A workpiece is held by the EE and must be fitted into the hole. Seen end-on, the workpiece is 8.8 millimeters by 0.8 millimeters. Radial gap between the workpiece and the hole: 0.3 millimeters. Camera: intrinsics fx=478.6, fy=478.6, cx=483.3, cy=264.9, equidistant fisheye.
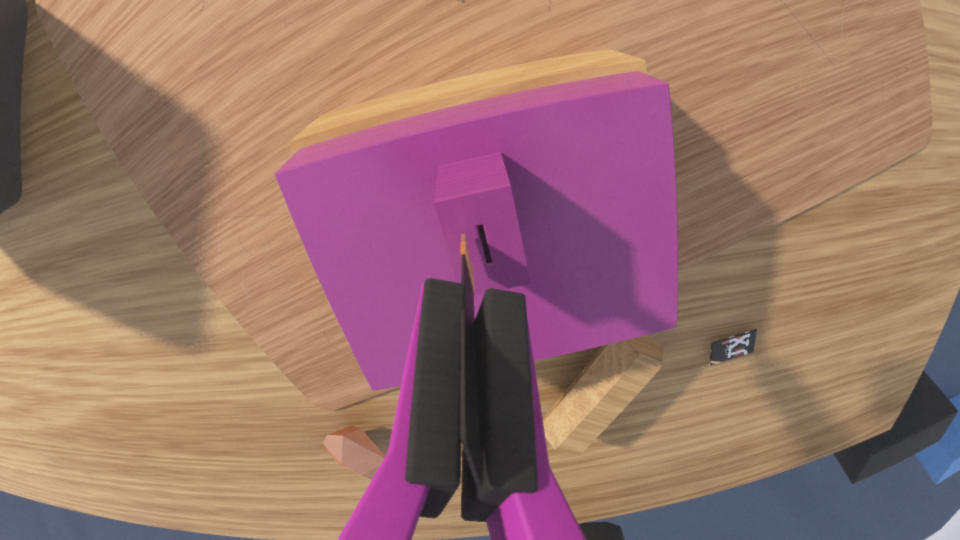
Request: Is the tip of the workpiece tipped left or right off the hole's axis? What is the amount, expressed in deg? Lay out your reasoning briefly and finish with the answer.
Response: Tip at (467,253)
50 mm back along its center line: (471,430)
If it were straight, that would be at (476,452)
The difference has a component of 3.0 px left
At about 8.46 px/mm, that's 3.0 / 8.46 = 0.4 mm
Its rear end leans asin(0.4 / 50) = 0° that way
Answer: 0°
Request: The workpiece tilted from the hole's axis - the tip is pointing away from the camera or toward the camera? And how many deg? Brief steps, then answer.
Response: If it were straight, the workpiece would be seen about 29° from end-on
It's seen about 24° from end-on
Its rear end leans 29 - 24 = 5° toward the camera, so its tip points away from the camera
Answer: Away, 5°
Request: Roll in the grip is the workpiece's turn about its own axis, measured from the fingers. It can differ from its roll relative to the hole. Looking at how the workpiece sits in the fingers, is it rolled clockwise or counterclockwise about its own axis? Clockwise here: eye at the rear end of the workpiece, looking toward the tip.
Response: Counterclockwise
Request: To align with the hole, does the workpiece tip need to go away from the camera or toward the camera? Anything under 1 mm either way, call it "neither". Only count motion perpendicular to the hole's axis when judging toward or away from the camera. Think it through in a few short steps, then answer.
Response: Tip at (467,253), hole at (484,245)
Gap along the axis ≈ 2.1 mm
Pushed straight in, it lands at (467,248)
Its miss has a component of 1.9 px away from the camera
Scale that way ≈ 4.23 px/mm
Offset = 1.9 / 4.23 = 0.4 mm
Answer: neither
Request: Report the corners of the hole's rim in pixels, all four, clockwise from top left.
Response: (476,226), (483,225), (492,263), (486,264)
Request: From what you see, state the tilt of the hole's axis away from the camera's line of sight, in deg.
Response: 28°
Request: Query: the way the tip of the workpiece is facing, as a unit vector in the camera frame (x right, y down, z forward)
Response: [-0.04, -0.43, 0.90]
